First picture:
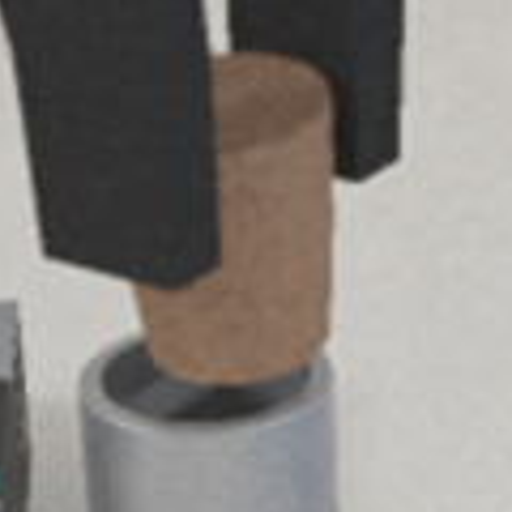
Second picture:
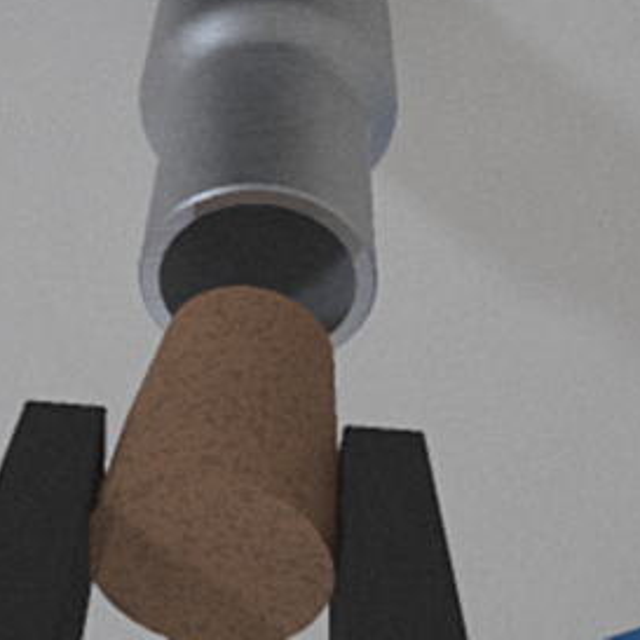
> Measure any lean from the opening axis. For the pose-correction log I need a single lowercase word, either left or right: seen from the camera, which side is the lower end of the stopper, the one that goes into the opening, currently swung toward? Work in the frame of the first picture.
right
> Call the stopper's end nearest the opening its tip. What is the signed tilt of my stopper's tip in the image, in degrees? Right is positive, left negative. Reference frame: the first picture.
4°
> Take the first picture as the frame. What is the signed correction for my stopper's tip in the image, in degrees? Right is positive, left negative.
-4°
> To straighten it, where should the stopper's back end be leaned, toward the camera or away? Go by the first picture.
It should be leaned away from the camera.
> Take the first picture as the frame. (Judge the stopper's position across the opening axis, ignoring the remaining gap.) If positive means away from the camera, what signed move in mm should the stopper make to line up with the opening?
+3 mm
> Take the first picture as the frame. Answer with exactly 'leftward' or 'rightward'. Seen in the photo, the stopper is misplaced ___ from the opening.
rightward
